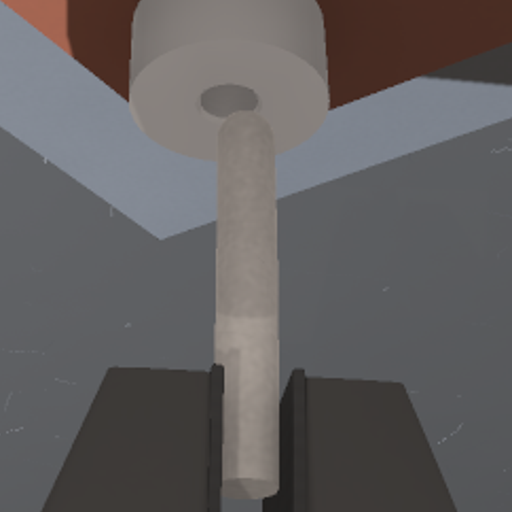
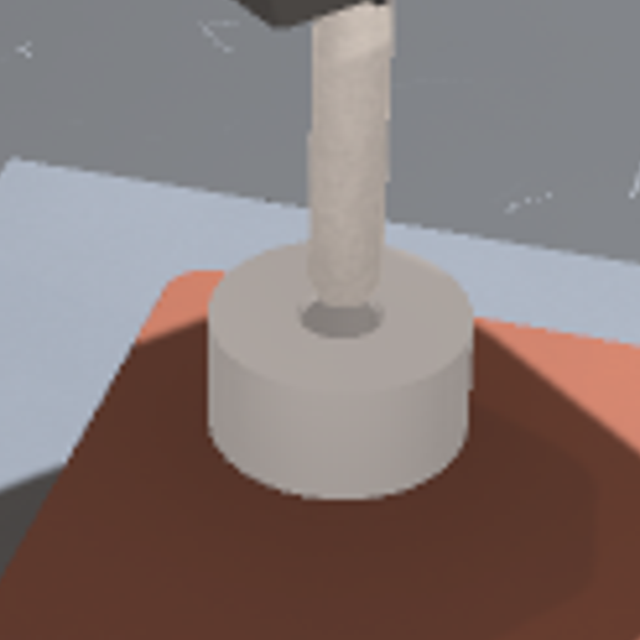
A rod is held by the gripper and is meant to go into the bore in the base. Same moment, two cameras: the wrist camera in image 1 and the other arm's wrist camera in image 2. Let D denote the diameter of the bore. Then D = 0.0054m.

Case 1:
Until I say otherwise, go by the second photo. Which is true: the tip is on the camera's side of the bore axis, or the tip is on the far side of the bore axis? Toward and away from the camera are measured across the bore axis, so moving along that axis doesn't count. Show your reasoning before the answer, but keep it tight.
The second photo: tip at (344, 301), bore at (340, 313)
The first photo: tip at (245, 116), bore at (229, 104)
Let g be the gap along the axis, d the offset away from the second photo's camera, and s the offset to the right in the second photo
s ≈ 0.2 mm
In the second photo it looks 0.9 mm out along the axis: 0.82 g + 0.58 d = 0.9
In the first photo it looks 1.5 mm across the axis (right is positive): -0.67 d - 0.74 s = 1.5
Solving: g = 2.8 mm, d = -2.5 mm
Answer: Camera's side
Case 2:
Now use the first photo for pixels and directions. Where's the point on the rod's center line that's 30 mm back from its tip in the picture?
(246, 427)
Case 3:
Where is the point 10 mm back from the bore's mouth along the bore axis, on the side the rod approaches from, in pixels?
(229, 194)
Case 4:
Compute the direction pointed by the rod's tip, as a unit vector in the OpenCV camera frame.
[0.08, -0.88, 0.46]
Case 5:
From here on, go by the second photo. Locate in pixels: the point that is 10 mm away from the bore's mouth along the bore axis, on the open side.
(344, 196)
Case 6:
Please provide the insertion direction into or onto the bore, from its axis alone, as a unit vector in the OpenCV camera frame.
[0.03, 0.84, 0.55]
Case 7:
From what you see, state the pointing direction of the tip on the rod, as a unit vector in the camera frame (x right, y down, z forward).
[0.03, 0.84, 0.55]
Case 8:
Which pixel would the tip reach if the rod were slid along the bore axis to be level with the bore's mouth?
(342, 333)
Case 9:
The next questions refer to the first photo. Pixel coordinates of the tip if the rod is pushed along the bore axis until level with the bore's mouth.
(245, 92)
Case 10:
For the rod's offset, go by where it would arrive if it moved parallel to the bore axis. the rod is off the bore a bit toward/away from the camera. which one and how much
toward, 2.0 mm
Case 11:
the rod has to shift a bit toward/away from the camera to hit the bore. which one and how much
away, 2.0 mm
